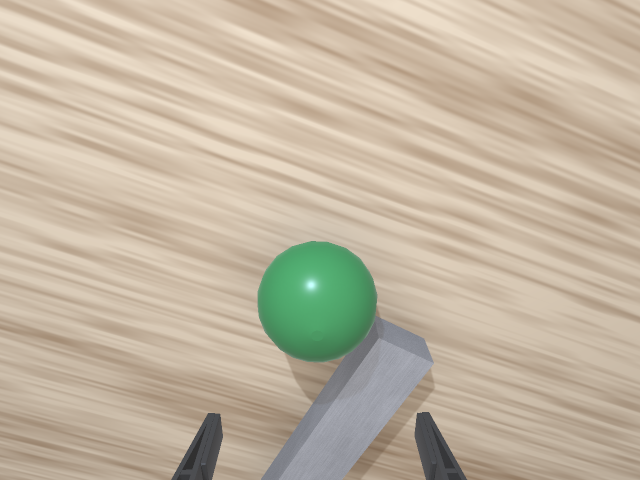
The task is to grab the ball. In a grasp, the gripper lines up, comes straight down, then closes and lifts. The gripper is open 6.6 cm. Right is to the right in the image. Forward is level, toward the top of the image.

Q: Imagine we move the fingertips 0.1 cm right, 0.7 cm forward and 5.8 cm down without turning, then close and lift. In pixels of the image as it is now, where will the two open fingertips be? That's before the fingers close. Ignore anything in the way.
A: (249, 314) and (390, 313)

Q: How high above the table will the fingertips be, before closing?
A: 3.2 cm

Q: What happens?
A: It's held firmly, and lifts cleanly.

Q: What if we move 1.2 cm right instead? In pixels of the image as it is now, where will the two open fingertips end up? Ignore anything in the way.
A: (257, 424) and (450, 423)
